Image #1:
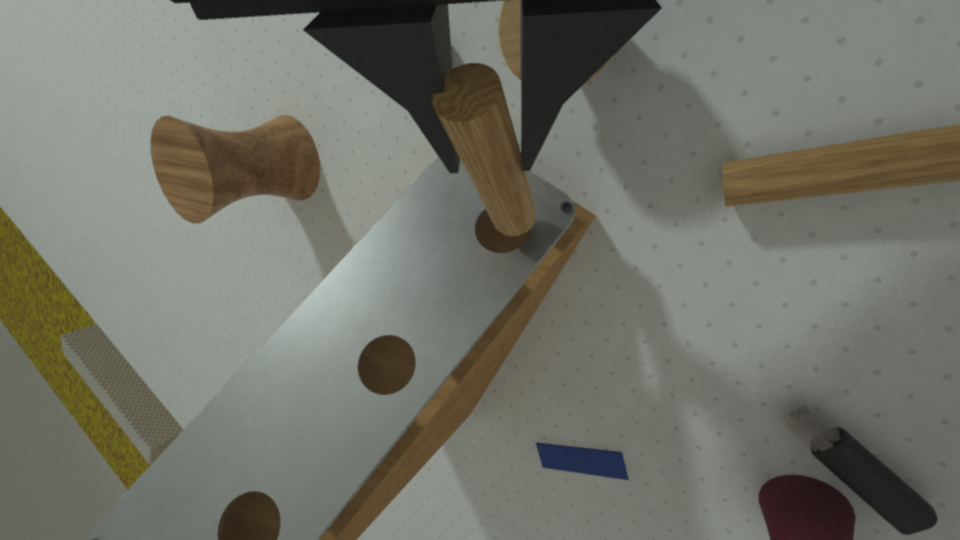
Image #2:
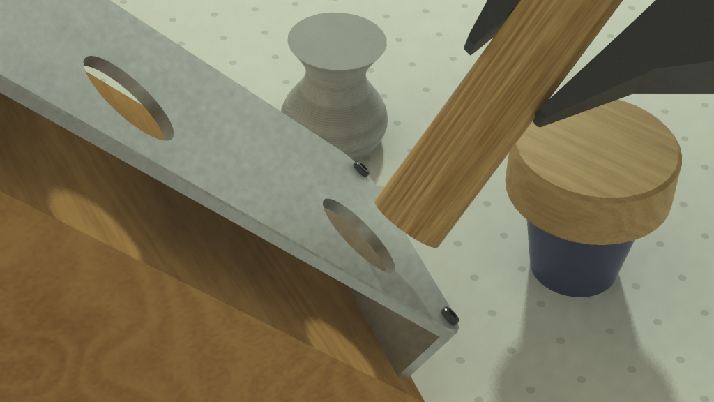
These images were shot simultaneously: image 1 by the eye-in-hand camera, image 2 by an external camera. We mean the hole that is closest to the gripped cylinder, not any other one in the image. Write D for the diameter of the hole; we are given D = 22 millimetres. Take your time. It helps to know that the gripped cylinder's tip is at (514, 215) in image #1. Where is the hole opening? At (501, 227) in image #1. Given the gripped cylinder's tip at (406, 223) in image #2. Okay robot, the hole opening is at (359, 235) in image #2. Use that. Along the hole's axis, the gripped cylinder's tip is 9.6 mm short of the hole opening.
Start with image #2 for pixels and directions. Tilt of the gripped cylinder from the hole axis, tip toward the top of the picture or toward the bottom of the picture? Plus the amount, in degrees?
9° down
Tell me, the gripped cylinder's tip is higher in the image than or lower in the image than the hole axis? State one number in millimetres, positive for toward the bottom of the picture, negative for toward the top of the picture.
+5.3
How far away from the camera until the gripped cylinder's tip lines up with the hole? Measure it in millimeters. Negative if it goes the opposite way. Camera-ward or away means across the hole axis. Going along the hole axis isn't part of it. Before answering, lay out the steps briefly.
Image #2: tip at (406, 223), hole at (359, 235)
Image #1: tip at (514, 215), hole at (501, 227)
Let g be the gap along the axis, d the offset away from image #2's camera, and s the offset downward in image #2
s ≈ 5.3 mm
In image #2 it looks 9.3 mm out along the axis: 0.96 g + 0.26 d = 9.3
In image #1 it looks 4.3 mm out along the axis: 0.42 g + 0.91 d + 0.02 s = 4.3
Solving: g = 9.6 mm, d = 0.2 mm
Answer: -0.2
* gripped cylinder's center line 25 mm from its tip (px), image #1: (501, 182)
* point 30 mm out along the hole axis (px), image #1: (498, 190)
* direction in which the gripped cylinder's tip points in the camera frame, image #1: [0.24, 0.32, 0.92]
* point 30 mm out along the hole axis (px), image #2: (456, 141)
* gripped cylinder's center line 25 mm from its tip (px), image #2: (474, 131)
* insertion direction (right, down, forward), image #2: [-0.69, 0.68, 0.25]
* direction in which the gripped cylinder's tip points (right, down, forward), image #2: [-0.57, 0.79, 0.22]
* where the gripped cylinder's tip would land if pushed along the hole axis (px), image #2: (376, 252)
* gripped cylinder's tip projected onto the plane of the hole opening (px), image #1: (514, 225)
